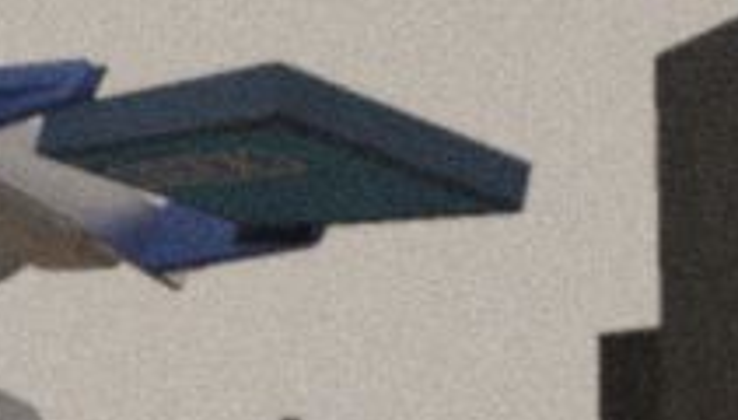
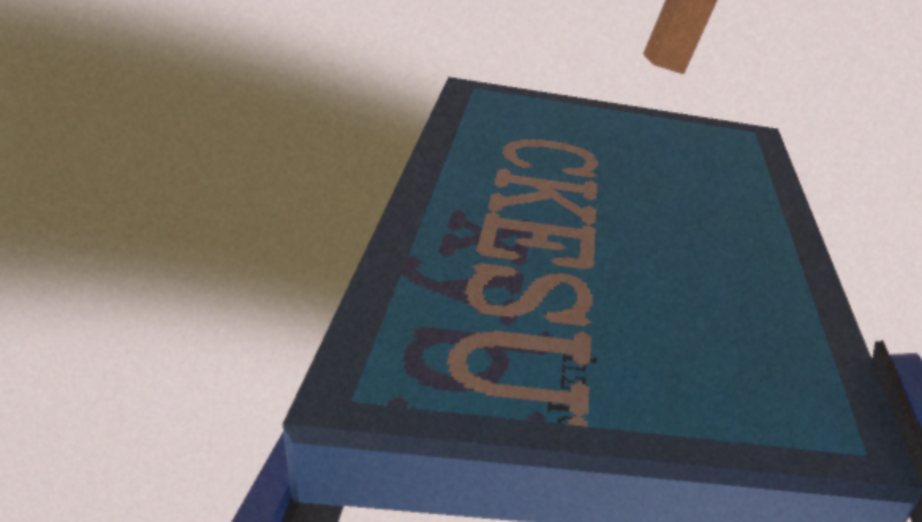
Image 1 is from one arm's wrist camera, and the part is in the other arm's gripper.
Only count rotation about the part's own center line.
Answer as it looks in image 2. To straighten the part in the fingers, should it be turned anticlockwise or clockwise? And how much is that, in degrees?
12° anticlockwise
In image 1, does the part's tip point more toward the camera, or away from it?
toward
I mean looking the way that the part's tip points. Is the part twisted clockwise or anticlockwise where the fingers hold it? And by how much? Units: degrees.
12° clockwise
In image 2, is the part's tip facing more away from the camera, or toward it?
away
